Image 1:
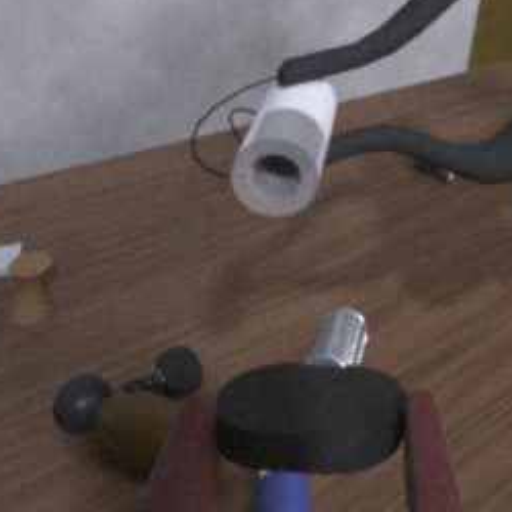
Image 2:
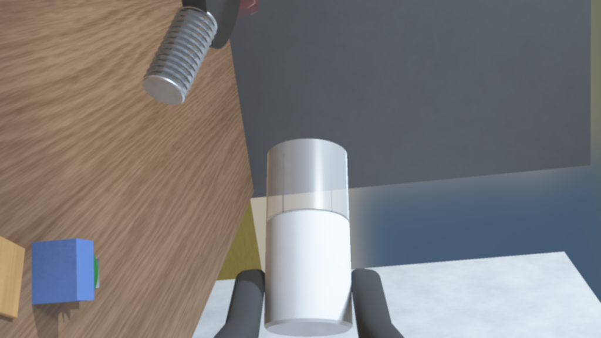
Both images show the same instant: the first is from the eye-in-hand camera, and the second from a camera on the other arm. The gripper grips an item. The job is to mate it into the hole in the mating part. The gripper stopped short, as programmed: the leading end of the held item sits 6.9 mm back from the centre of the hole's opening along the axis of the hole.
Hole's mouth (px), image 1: [275, 178]
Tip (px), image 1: [344, 330]
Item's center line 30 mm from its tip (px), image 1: [302, 436]
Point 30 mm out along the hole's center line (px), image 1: [232, 298]
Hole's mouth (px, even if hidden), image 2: [307, 156]
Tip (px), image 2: [162, 91]
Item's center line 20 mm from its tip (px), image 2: [203, 6]
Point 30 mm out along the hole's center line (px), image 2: [306, 20]
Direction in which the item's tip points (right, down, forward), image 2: [-0.28, 0.84, -0.47]
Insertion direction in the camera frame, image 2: [0.00, 0.92, -0.40]
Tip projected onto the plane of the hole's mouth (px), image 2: [159, 127]
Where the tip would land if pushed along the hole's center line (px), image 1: [347, 302]
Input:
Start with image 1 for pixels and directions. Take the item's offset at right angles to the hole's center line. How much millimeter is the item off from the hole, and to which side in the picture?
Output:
16.5 mm to the right
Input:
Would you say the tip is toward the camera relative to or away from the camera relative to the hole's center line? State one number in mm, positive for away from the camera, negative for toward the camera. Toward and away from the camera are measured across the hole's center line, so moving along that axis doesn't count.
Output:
21.6
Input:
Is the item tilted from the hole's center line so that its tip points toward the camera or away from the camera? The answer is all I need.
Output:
Away
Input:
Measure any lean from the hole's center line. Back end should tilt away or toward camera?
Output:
away
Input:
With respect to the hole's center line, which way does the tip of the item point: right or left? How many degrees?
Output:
Right, 9°
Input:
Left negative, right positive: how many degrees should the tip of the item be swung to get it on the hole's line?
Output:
-9°
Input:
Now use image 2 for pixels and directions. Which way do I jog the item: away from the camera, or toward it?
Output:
away
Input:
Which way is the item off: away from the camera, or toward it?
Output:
toward
